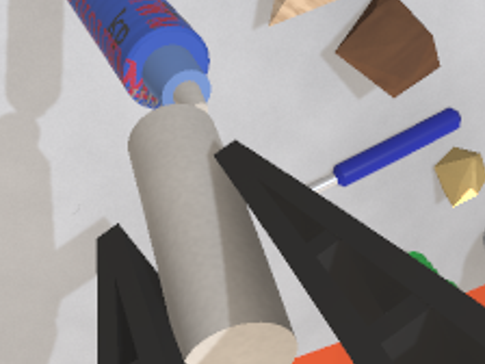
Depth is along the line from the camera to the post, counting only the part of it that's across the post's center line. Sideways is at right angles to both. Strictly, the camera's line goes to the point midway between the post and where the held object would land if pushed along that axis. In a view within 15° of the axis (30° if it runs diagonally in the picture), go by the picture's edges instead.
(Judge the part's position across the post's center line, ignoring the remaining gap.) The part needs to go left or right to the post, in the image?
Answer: Right
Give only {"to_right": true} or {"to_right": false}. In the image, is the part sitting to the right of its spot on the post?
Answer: {"to_right": false}
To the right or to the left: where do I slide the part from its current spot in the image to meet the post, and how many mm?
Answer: To the right, 5.4 mm
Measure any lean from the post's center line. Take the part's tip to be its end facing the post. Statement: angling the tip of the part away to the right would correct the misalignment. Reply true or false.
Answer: false
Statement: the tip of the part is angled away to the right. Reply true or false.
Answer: true
